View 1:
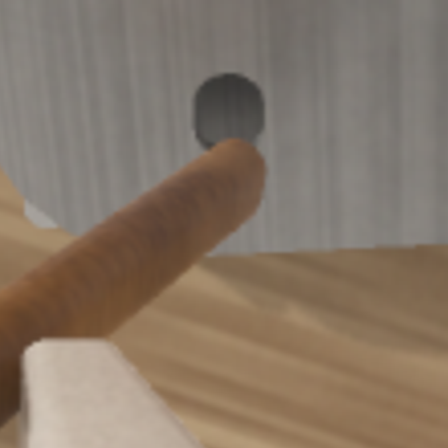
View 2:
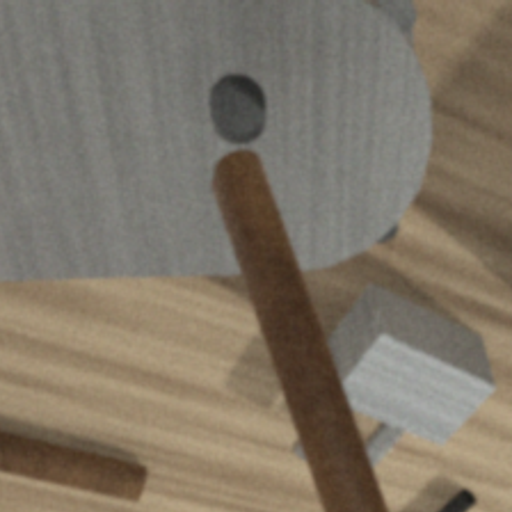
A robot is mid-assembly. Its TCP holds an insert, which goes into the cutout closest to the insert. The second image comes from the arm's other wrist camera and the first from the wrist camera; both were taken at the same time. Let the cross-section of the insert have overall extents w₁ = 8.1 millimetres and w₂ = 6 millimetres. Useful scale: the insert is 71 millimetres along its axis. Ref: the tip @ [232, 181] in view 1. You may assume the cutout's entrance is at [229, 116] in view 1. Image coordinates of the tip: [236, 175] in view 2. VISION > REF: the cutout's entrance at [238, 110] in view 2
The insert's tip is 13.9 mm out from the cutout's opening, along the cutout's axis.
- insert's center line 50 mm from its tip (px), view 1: [34, 331]
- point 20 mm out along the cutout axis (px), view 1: [217, 211]
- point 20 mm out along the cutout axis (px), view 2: [249, 207]
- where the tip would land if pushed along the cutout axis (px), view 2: [229, 109]
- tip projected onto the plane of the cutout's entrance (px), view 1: [239, 117]
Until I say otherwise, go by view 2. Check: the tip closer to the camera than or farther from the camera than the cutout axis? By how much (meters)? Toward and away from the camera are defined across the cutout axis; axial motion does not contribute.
closer, 0.0002 m
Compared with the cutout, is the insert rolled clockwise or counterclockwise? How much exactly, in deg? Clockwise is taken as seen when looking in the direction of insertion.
clockwise, 10°
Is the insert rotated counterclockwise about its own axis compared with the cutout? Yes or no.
no
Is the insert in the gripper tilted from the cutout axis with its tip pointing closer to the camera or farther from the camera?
closer
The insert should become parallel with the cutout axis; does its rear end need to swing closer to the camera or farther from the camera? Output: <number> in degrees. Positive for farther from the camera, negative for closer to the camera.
-16
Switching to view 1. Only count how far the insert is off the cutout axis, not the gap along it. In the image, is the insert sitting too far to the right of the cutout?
Yes
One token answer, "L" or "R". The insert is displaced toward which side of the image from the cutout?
R
